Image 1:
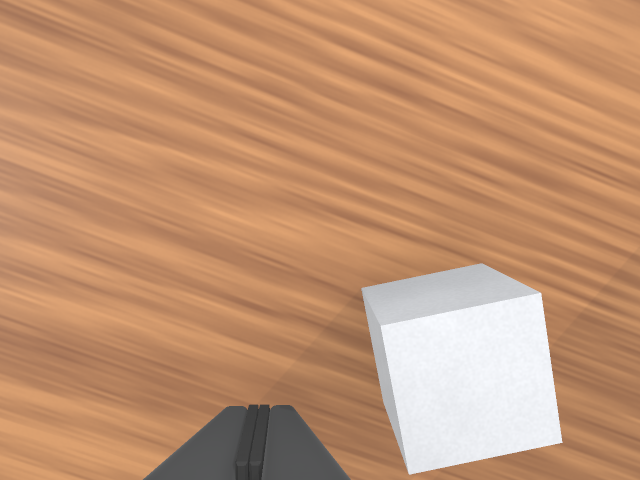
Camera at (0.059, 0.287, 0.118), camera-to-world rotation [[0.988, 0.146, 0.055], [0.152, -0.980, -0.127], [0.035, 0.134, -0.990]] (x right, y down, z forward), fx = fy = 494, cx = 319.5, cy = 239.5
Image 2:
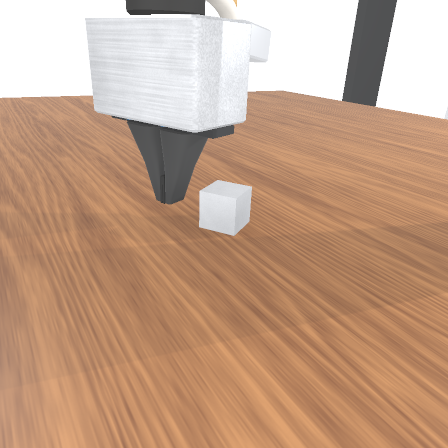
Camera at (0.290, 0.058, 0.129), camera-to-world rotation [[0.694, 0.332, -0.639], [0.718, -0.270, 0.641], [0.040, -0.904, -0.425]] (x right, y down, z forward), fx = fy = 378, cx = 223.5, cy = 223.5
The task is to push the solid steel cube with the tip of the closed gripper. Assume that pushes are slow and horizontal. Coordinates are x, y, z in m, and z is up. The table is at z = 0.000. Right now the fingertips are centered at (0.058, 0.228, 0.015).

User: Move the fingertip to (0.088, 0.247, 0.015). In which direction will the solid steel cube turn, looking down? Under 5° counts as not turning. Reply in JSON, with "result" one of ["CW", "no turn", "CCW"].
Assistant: {"result": "no turn"}

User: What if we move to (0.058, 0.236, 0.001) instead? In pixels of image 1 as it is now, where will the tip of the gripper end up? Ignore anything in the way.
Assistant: (269, 379)

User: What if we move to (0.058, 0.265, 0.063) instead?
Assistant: (268, 367)
